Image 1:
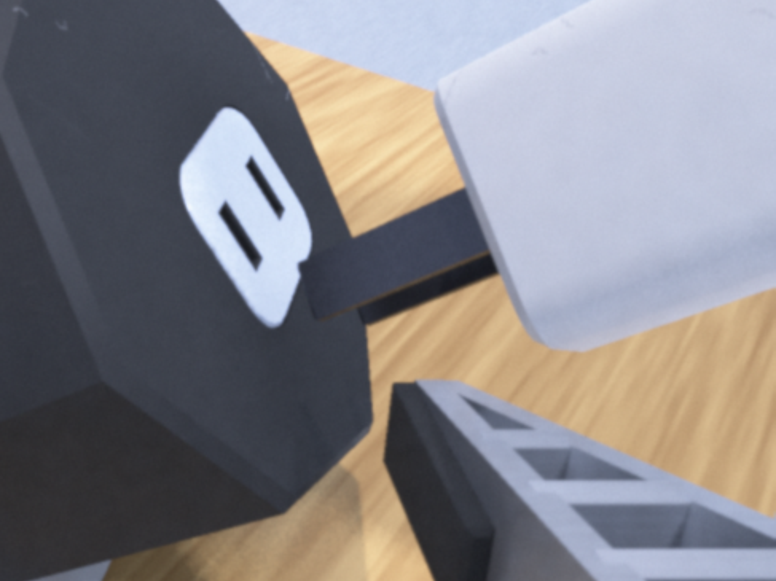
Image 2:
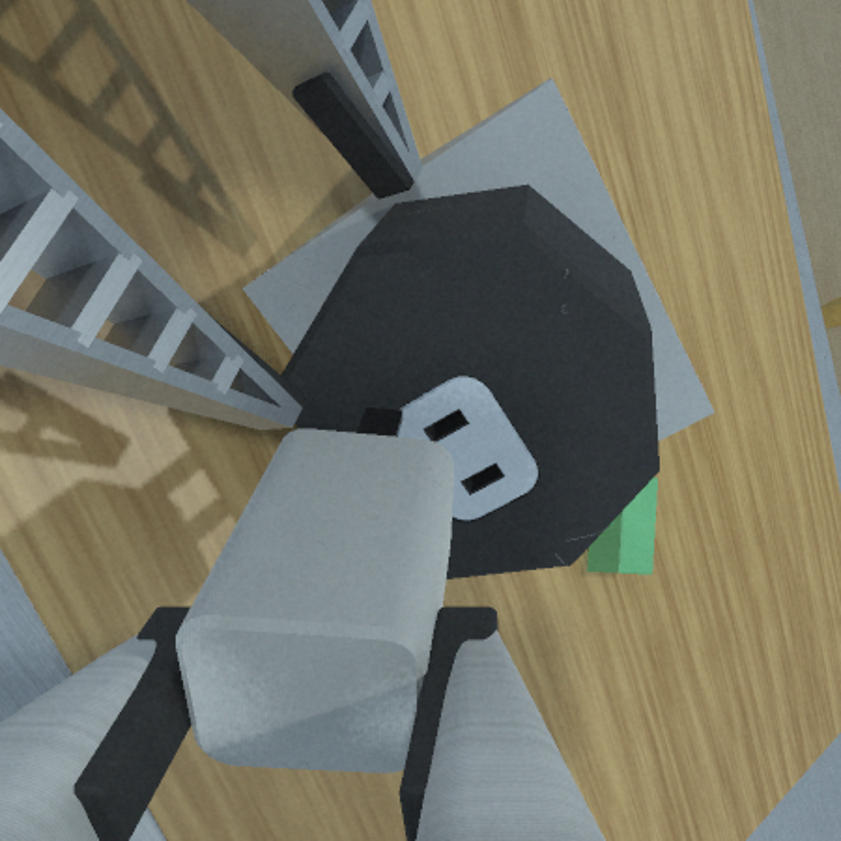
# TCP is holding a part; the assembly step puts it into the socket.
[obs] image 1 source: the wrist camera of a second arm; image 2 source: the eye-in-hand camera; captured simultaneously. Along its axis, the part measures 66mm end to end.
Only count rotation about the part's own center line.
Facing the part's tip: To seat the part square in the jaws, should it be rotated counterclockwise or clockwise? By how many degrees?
Clockwise, 7.0°
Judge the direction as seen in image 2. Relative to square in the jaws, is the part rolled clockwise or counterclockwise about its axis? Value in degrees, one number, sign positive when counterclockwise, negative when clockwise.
-7.0
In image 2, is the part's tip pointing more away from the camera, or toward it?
Away
